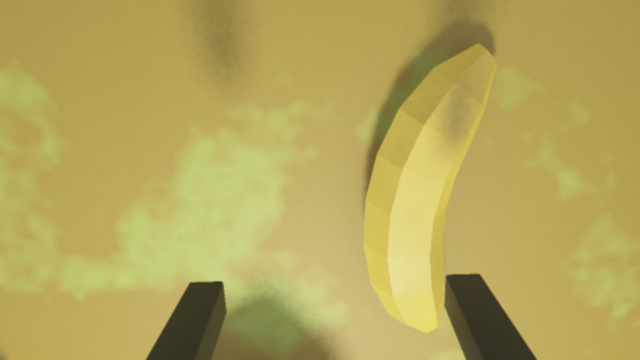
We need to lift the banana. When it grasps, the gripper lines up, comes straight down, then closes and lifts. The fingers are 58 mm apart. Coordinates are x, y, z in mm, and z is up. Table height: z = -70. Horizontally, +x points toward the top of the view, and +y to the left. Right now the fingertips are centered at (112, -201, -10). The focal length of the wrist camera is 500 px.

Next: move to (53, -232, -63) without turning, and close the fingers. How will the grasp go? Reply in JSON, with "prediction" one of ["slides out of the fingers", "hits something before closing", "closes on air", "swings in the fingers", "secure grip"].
{"prediction": "closes on air"}

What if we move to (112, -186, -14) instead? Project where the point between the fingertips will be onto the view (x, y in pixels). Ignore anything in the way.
(277, 283)

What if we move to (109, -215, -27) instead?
(380, 271)
